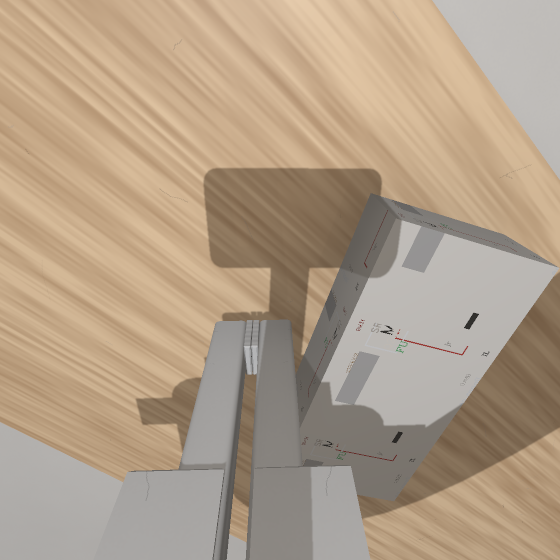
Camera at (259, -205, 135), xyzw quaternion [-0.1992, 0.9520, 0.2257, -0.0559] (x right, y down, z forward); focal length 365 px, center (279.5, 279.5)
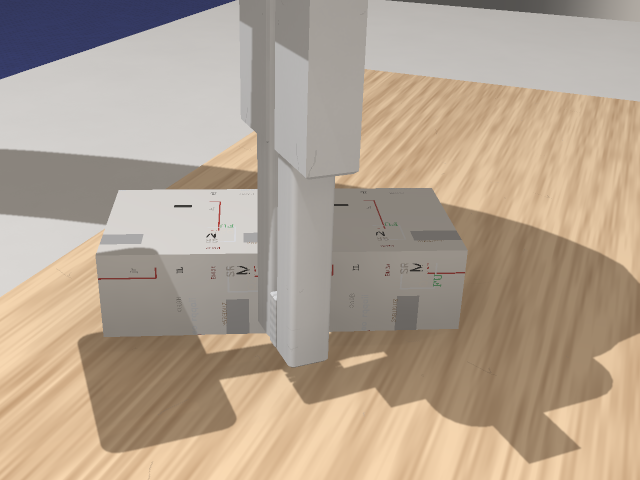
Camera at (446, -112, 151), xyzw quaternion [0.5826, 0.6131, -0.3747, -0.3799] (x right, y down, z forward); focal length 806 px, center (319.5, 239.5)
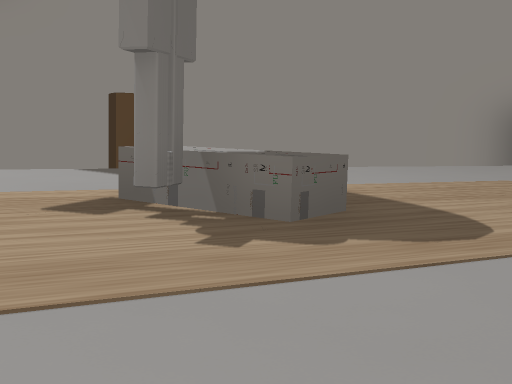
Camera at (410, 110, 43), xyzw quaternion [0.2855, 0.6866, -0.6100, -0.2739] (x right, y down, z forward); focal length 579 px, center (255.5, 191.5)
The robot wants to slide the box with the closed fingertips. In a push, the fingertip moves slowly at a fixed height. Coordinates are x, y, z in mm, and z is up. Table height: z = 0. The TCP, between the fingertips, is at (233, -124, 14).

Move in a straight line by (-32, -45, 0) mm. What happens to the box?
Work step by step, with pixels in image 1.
The push goes from (253, 332) to (379, 268).
In image 1, it goes mostly right.
The center of mass is at (383, 364).
The push's line passes above the center of mass.
Pushing right, above the center of mass, turns it clockwise.
Answer: It slides, and turns clockwise by about 20° (seen from above).

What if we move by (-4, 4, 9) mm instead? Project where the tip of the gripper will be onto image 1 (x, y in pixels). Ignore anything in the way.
(257, 357)

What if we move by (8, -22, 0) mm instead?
(255, 281)
